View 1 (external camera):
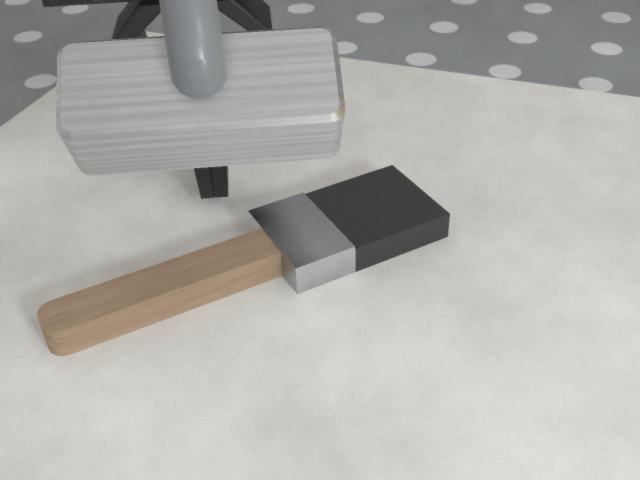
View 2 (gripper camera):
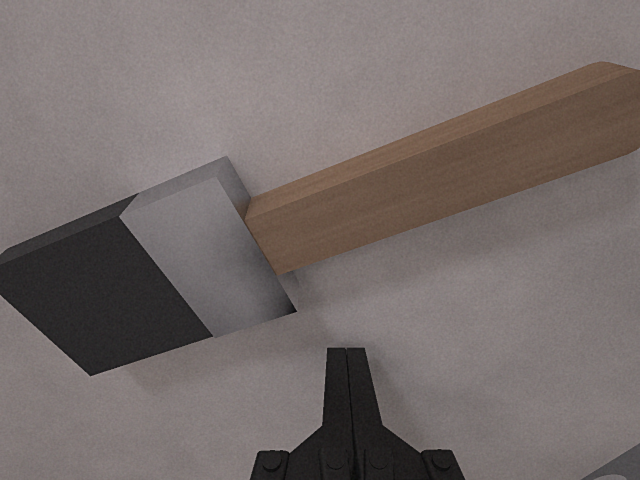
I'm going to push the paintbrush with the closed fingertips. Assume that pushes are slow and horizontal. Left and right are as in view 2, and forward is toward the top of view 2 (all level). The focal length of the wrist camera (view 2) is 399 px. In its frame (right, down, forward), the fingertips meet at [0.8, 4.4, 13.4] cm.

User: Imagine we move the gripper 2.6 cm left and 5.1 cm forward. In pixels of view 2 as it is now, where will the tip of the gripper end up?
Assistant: [252, 245]

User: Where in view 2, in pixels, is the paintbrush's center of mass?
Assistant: [250, 242]

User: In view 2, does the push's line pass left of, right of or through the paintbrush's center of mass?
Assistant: Through it

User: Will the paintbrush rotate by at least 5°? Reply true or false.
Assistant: false
